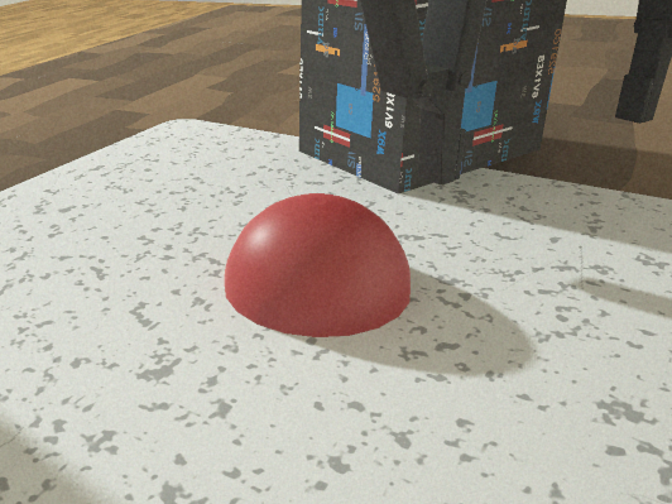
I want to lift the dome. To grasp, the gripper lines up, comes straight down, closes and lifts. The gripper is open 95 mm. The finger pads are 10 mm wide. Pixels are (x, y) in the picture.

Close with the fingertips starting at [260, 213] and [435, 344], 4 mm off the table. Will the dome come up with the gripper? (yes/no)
yes
